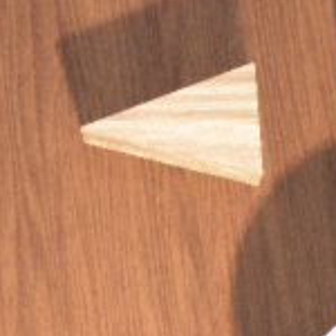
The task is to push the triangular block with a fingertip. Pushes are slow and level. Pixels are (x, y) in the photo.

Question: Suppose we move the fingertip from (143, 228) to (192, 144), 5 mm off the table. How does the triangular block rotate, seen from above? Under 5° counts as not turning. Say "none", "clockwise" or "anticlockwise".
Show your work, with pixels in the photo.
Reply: In the photo, it goes mostly up.
The center of mass is at (198, 128). Projected to the push's height, it's at (197, 133).
The push's line passes through the center of mass.
Pushing up, through the center of mass, slides it with almost no turn.
Answer: none
